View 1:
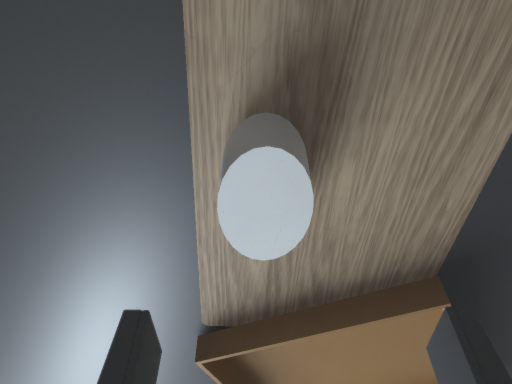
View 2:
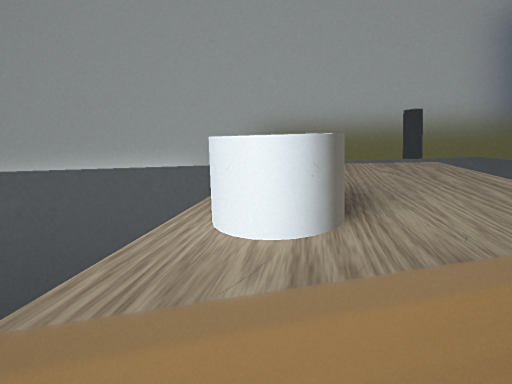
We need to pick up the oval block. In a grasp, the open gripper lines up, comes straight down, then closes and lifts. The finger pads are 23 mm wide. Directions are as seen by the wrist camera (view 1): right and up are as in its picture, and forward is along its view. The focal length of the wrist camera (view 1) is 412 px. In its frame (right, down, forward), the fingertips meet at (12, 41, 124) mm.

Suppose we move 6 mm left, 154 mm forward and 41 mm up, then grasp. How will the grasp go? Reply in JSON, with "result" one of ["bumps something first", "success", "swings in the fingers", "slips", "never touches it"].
{"result": "success"}

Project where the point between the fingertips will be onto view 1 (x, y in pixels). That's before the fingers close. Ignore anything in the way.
(264, 193)
